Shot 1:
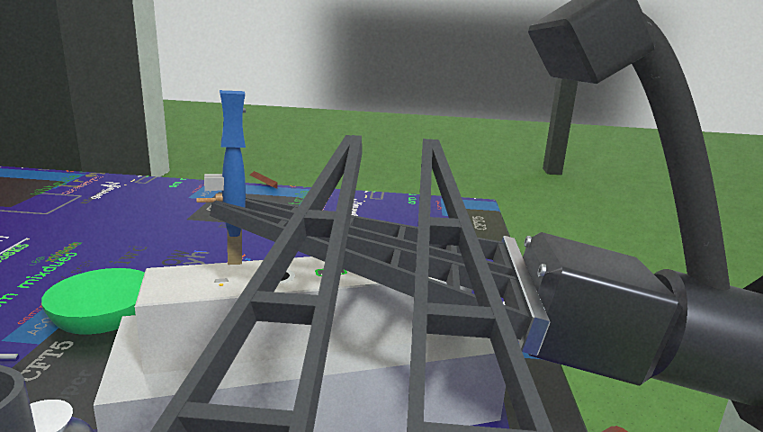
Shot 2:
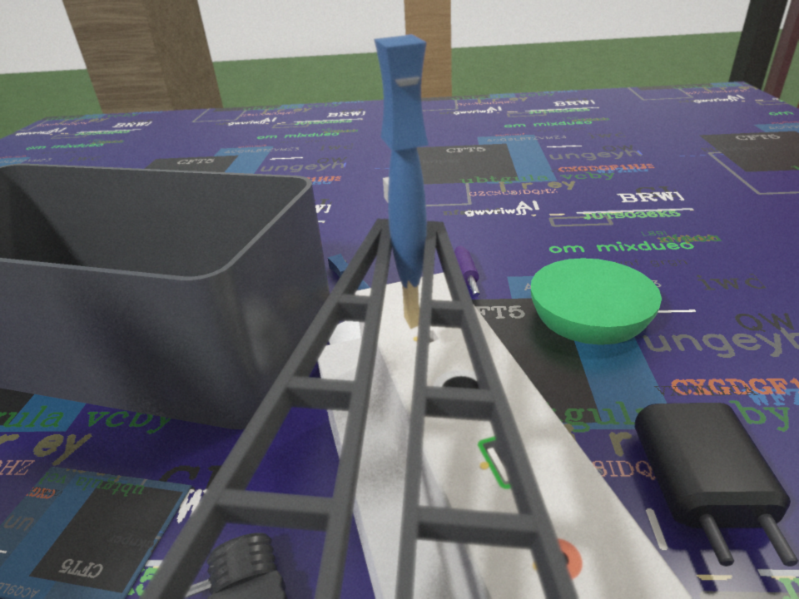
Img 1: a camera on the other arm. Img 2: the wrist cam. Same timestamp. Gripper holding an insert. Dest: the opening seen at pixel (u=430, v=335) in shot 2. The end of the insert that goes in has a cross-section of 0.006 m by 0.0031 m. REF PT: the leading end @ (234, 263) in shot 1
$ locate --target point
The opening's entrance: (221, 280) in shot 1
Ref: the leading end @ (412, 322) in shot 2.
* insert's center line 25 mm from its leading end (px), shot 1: (234, 208)
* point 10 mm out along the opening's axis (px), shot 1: (219, 260)
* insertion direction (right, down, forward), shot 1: [-0.05, 0.94, 0.35]
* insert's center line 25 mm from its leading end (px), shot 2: (408, 245)
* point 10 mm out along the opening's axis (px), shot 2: (429, 309)
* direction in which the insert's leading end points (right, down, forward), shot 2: [0.05, 0.81, 0.59]
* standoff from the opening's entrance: 12 mm
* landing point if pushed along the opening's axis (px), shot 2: (414, 353)
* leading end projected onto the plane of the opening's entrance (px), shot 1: (236, 286)
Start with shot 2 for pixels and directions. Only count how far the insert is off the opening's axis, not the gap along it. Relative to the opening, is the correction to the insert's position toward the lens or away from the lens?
Away from the lens
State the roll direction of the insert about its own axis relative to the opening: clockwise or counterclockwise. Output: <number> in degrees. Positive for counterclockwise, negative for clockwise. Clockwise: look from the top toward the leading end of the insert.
0
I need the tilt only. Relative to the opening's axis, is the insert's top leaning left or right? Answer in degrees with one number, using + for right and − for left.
1
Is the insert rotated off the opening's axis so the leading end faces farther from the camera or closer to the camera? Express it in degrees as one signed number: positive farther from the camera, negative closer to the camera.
2
